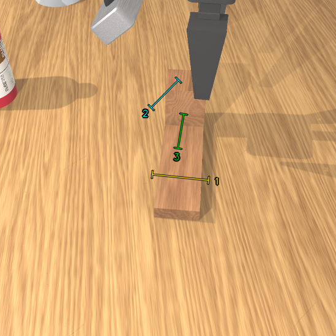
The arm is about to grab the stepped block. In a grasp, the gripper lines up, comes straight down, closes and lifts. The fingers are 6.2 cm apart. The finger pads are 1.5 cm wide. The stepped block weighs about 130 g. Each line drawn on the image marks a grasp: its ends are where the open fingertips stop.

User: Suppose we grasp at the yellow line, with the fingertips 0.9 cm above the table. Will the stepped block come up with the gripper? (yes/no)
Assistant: yes
